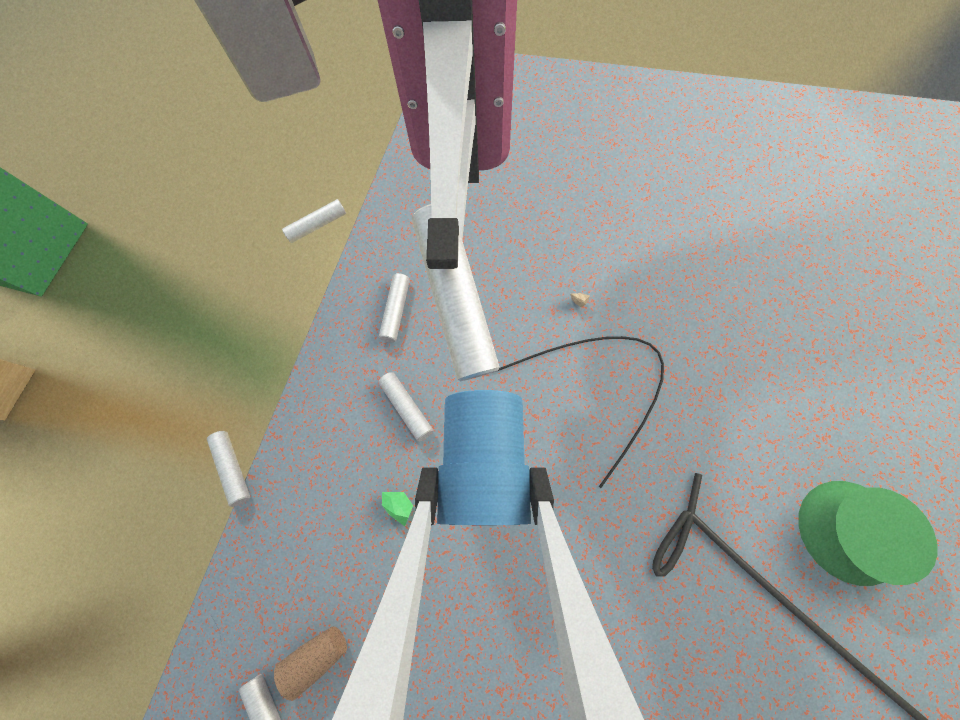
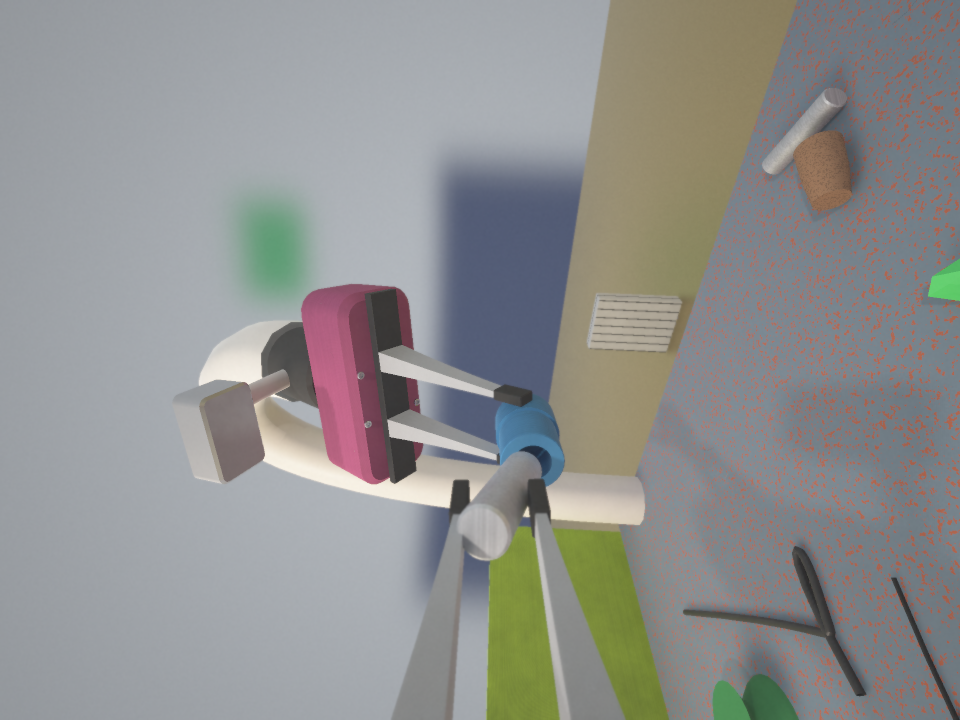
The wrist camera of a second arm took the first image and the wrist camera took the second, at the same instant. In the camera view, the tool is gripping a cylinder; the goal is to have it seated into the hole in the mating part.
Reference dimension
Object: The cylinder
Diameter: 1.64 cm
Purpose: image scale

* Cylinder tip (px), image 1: (479, 375)
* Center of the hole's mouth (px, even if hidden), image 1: (483, 399)
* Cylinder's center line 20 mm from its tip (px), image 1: (464, 324)
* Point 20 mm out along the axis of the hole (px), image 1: (483, 350)
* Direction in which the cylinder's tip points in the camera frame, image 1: [0.28, 0.96, -0.08]
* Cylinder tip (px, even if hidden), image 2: (523, 469)
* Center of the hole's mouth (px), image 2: (532, 462)
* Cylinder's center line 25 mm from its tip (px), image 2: (511, 488)
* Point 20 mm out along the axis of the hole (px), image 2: (537, 489)
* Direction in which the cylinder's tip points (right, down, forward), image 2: [0.28, -0.03, 0.96]
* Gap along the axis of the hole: 8 mm
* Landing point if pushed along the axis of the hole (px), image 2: (521, 459)
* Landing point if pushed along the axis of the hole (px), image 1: (479, 396)

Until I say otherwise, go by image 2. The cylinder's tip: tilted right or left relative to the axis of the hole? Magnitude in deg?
11.9° right

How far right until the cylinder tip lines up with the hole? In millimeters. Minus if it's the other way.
5

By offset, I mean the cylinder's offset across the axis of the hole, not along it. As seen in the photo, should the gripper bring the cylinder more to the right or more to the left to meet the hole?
It should bring it more to the right.

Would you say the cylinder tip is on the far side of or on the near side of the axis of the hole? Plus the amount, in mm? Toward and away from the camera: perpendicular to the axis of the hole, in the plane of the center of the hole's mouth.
2 mm to the near side

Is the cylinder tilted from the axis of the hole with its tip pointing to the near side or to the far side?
Far side

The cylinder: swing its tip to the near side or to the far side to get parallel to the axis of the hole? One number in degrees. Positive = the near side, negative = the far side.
18.2

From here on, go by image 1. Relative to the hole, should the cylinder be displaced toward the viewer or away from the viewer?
Away from the viewer

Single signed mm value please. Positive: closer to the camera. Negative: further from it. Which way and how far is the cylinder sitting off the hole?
5
